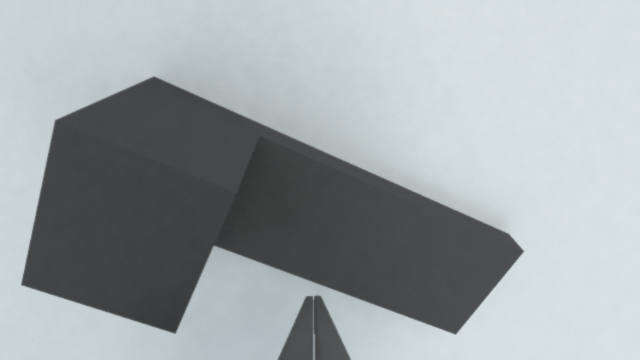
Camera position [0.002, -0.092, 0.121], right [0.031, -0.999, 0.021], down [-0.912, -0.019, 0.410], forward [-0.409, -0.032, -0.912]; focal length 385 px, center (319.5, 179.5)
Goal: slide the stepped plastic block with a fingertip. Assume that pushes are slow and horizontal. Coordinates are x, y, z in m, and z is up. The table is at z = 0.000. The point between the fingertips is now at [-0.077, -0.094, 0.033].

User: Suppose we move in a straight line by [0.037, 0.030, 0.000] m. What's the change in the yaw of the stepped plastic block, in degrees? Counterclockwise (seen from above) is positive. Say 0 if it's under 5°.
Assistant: 0
